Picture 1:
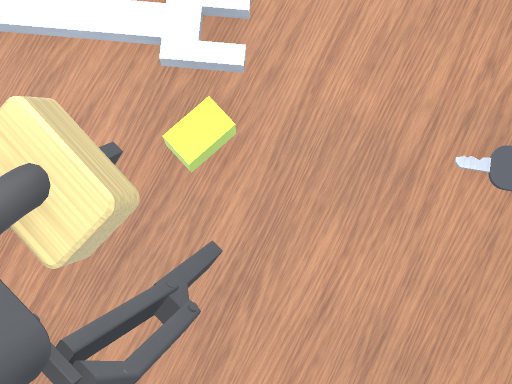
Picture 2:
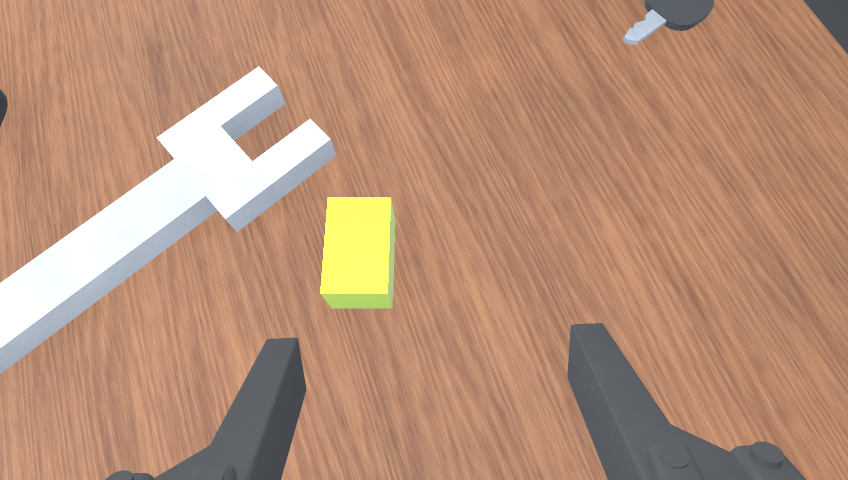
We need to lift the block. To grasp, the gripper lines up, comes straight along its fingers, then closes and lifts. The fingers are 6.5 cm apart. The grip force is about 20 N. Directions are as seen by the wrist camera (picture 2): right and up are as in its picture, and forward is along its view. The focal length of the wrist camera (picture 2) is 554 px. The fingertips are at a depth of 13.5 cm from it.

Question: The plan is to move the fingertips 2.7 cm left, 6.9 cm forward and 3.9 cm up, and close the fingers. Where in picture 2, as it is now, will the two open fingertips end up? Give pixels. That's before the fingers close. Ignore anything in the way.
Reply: [270, 217] and [446, 208]

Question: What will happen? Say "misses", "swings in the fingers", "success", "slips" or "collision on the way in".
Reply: success
